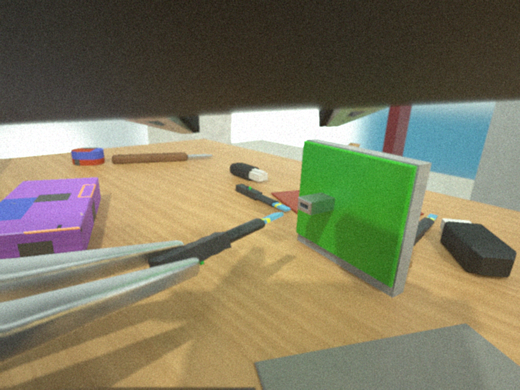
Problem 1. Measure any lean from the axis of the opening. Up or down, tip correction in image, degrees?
Down 7.7°
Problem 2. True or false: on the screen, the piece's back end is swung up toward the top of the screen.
False
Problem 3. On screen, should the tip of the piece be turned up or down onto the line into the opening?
down
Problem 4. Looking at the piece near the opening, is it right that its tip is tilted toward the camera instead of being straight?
No
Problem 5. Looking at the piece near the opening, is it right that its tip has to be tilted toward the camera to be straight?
Yes
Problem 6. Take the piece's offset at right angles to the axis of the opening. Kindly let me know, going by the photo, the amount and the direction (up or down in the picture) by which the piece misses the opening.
Down, 1.3 mm
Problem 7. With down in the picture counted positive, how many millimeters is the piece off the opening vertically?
1.3 mm
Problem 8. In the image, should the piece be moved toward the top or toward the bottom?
Top
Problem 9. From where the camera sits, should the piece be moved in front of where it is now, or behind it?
behind
